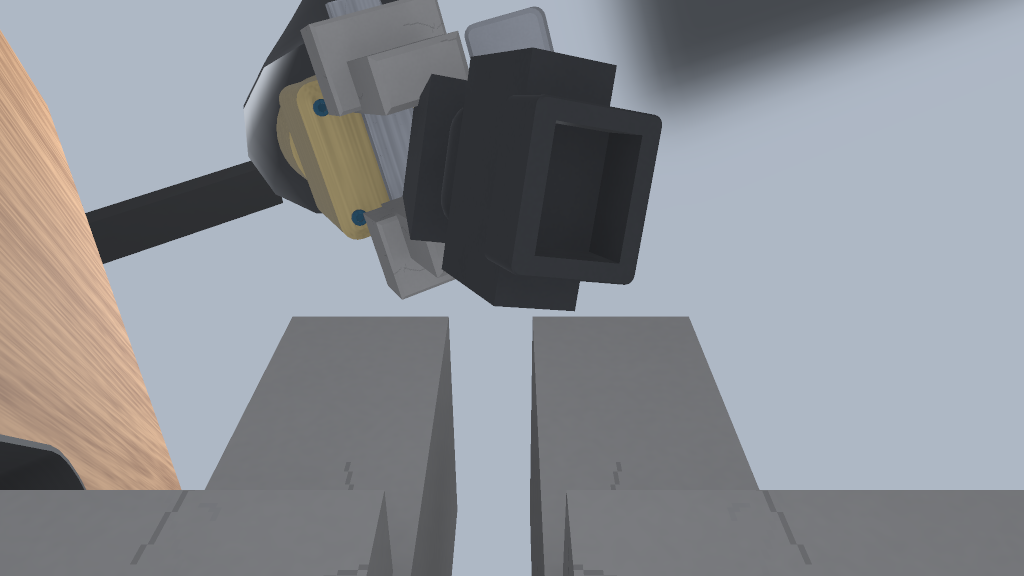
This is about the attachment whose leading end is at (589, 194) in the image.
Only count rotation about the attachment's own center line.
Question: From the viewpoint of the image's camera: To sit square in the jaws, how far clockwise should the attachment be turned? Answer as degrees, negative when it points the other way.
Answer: -25

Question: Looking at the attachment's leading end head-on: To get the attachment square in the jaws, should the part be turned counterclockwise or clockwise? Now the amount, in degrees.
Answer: 25° counterclockwise

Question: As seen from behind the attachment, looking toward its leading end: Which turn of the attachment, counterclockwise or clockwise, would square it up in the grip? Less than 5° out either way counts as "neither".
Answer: Clockwise
